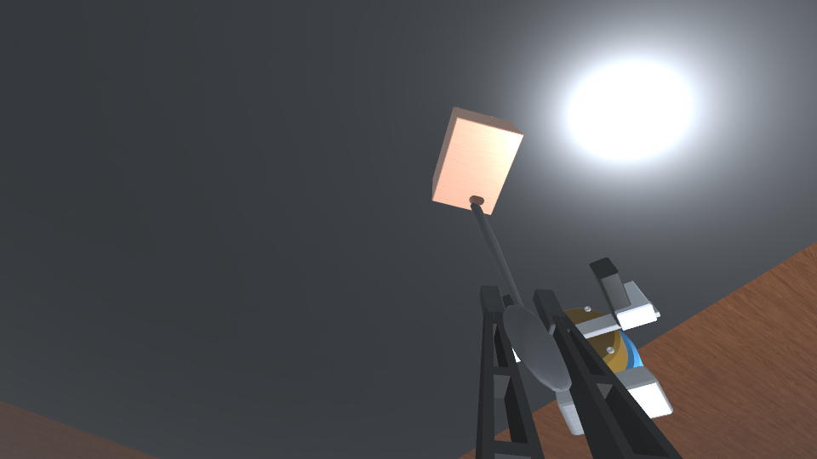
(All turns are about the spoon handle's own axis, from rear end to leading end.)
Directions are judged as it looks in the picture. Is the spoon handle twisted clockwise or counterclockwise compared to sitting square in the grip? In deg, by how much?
Clockwise, 22°
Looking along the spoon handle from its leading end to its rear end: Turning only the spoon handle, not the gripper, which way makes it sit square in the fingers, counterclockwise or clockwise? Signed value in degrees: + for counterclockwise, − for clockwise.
-22
